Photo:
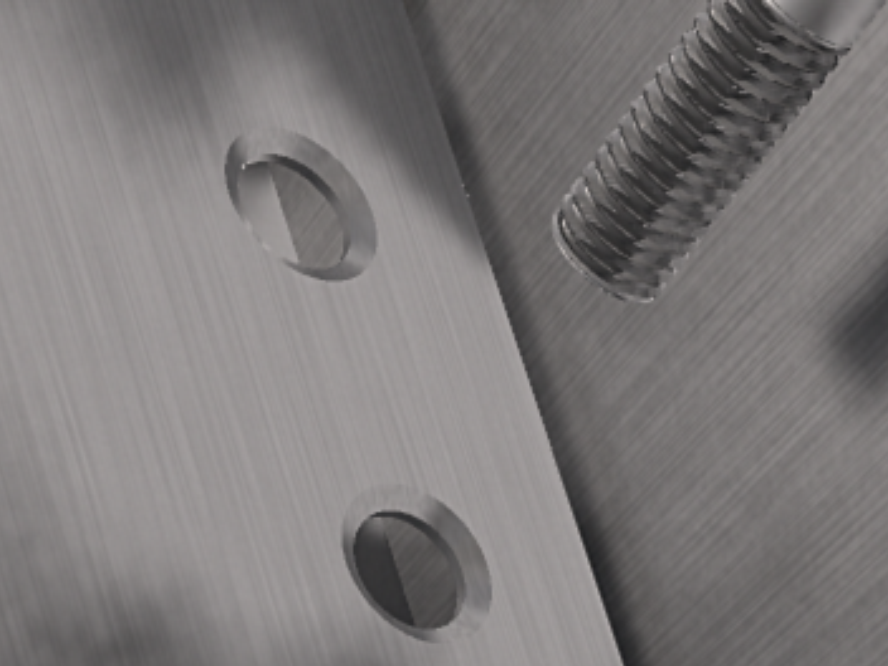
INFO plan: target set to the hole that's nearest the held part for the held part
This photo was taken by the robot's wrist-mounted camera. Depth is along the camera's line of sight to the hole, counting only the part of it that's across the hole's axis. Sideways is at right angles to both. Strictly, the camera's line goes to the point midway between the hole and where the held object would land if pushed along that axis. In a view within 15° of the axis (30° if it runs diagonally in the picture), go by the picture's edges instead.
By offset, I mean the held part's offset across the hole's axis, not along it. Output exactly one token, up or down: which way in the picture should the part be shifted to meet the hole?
down
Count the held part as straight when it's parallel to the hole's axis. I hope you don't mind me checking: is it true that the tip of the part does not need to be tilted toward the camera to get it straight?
Yes
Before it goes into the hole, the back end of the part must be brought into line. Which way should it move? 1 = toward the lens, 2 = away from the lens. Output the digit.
1
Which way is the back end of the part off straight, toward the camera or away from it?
Away from the camera, by 10°.
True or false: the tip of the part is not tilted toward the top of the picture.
True
